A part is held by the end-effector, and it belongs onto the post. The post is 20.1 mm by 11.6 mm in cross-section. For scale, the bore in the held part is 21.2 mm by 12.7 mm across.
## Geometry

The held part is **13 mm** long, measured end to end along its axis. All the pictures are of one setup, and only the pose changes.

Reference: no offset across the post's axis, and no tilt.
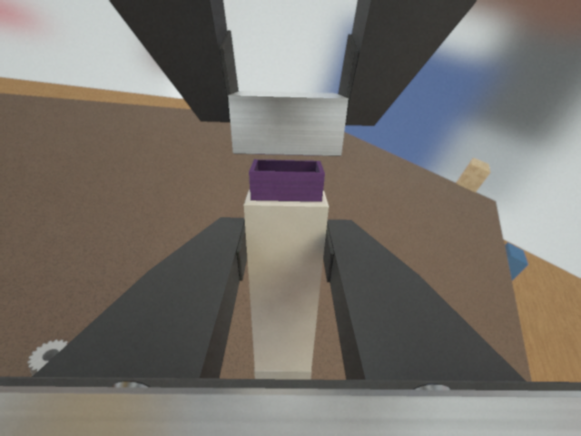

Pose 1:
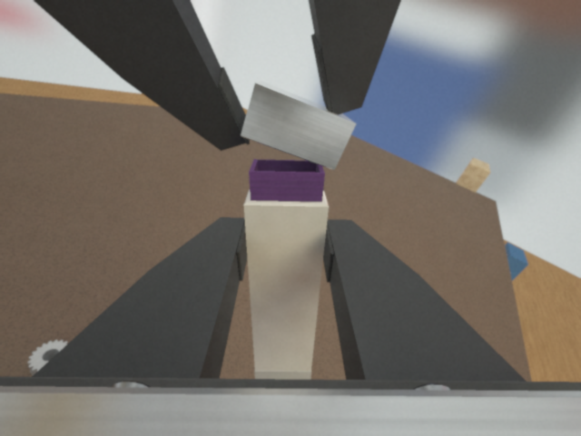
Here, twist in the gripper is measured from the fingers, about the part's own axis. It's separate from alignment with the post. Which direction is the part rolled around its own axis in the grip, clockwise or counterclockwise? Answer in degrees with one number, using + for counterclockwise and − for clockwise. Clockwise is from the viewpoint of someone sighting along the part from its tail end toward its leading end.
2

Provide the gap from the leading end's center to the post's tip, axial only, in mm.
4.3

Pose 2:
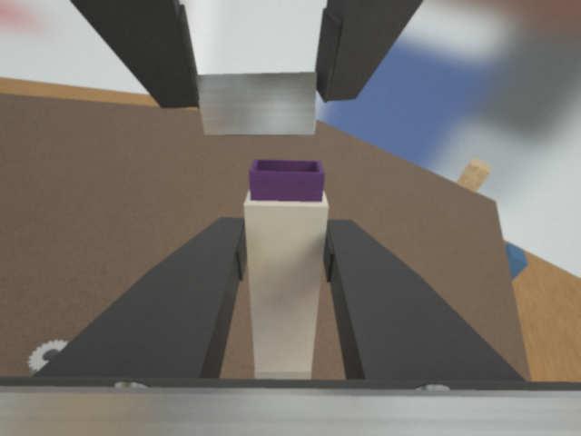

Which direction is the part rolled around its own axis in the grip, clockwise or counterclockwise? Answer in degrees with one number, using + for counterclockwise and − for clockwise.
-19

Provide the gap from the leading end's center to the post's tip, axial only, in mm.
9.8

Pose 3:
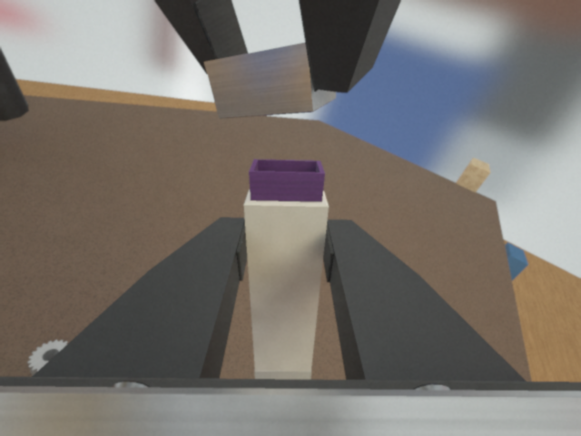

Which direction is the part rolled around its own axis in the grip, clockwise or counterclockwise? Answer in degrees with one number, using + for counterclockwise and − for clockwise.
16

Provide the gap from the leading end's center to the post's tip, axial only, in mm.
14.5

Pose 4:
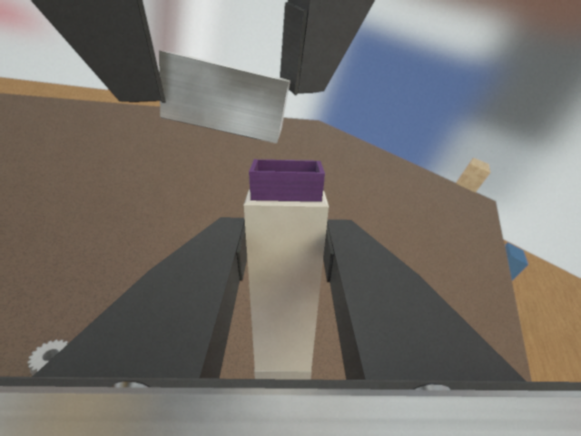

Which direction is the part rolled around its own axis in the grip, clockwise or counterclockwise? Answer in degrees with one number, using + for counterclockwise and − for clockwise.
-26

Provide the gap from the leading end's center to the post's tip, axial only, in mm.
11.0

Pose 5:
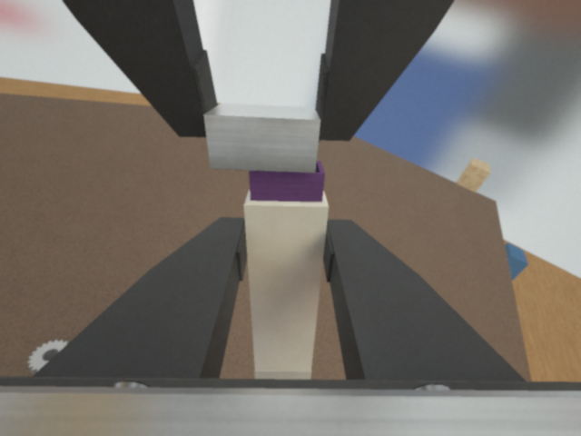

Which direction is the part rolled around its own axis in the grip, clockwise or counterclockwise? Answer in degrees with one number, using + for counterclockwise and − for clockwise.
0

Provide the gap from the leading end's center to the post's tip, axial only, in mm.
1.5

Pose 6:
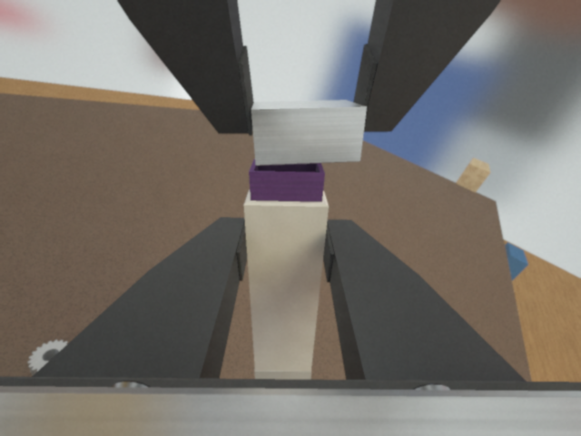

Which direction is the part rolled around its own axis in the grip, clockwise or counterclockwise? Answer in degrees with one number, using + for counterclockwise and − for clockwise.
4

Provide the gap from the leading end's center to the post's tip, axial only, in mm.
3.2
